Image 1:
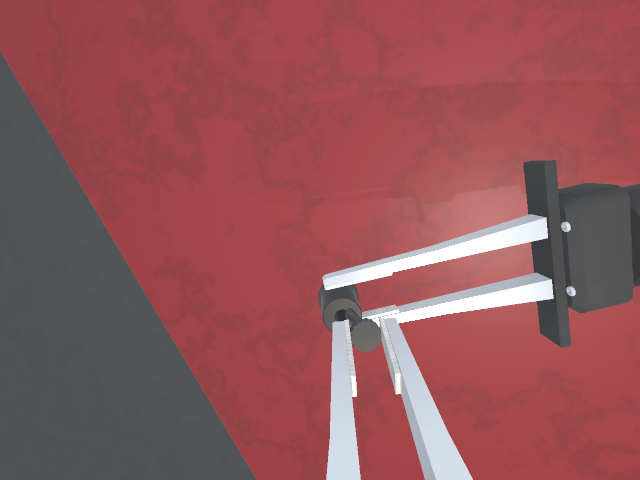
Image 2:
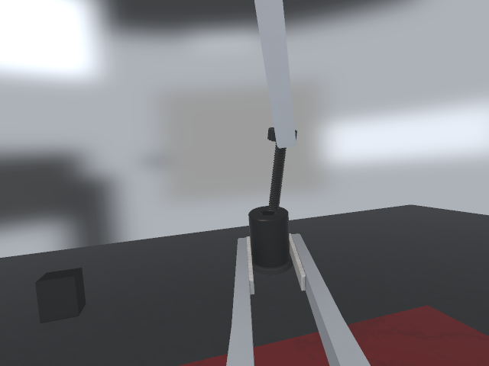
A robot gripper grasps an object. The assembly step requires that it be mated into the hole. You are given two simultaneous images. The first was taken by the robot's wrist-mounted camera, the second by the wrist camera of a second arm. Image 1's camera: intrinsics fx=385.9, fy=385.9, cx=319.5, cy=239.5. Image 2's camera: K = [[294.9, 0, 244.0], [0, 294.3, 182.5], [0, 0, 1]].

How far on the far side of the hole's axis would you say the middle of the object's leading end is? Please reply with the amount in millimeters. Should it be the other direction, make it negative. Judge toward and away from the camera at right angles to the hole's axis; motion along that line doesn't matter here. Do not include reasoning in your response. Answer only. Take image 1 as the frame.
-2
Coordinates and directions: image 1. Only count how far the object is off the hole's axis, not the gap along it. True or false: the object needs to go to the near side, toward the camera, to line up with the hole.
False
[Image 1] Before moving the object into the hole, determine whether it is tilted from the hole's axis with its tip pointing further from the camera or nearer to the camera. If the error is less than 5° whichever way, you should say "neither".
further
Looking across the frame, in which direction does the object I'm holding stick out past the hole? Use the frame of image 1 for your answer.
To the right.
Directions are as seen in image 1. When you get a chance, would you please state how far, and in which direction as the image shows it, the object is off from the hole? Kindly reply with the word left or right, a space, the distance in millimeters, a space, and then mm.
right 4 mm
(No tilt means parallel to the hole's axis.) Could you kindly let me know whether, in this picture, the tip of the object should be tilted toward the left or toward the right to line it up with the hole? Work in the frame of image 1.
The tip should be tilted toward the right.
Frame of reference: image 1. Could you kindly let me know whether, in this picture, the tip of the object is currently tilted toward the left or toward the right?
The tip is tilted toward the left.
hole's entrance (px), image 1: (342, 316)
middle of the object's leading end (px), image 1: (349, 313)
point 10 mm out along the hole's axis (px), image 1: (344, 325)
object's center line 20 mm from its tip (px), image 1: (357, 324)
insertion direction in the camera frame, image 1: [-0.03, -0.20, 0.98]
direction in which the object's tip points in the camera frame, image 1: [-0.09, -0.05, 0.99]
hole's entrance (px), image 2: (268, 212)
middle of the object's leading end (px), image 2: (273, 209)
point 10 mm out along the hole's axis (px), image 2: (267, 192)
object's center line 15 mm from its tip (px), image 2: (277, 179)
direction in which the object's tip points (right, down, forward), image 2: [-0.07, 0.93, 0.35]
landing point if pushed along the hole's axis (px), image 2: (273, 215)
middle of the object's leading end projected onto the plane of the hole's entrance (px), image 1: (349, 310)
